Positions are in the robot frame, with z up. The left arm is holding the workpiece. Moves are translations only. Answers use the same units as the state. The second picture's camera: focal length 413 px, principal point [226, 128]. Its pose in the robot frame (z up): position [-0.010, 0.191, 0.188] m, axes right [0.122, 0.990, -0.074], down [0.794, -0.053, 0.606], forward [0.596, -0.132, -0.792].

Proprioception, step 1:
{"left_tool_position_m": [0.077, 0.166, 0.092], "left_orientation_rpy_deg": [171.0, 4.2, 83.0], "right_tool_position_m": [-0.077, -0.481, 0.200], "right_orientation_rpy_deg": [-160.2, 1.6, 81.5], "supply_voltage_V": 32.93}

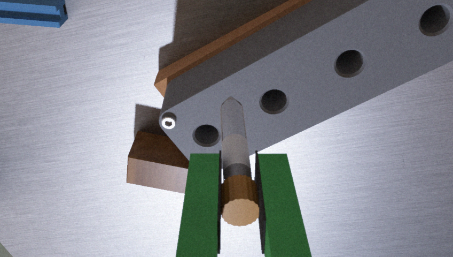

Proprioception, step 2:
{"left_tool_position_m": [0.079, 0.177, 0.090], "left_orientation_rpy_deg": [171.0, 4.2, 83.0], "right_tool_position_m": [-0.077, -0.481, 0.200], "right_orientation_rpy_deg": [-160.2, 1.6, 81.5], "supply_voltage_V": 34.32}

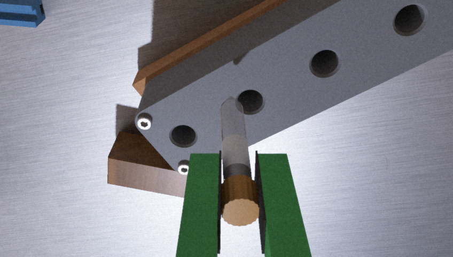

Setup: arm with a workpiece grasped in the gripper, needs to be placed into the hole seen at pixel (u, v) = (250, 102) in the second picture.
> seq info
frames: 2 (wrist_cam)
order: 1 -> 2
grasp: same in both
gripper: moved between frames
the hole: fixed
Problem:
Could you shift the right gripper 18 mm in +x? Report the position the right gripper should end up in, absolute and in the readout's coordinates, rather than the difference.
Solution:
[-0.059, -0.481, 0.200]
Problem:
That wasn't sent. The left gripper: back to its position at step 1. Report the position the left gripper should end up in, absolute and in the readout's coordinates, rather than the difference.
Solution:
[0.077, 0.166, 0.092]
